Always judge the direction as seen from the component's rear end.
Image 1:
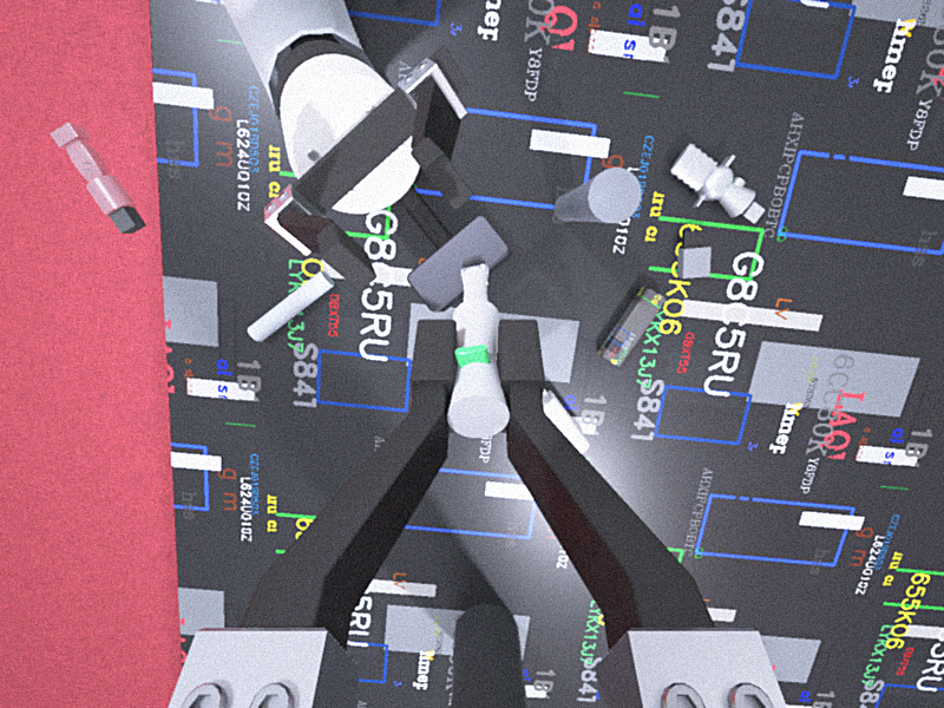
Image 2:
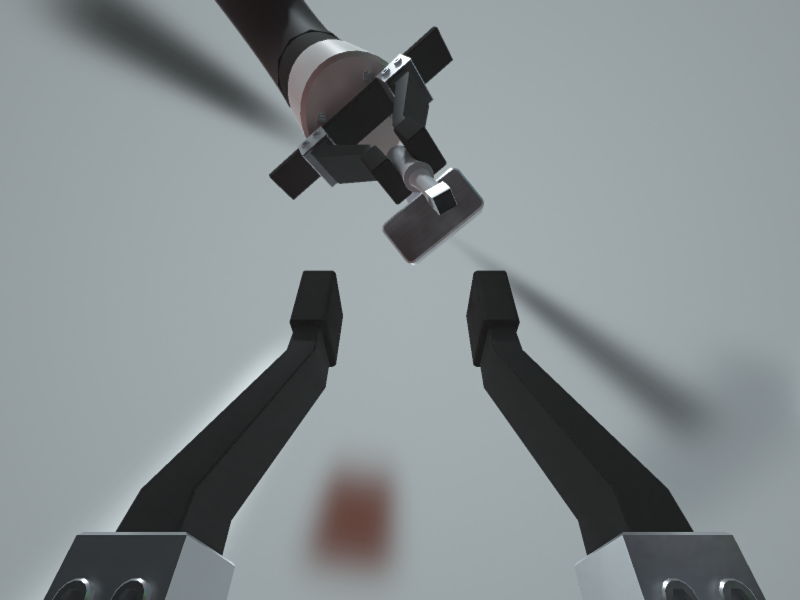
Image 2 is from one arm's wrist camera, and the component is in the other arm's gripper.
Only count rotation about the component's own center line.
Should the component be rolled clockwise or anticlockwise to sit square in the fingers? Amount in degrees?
11.0° clockwise
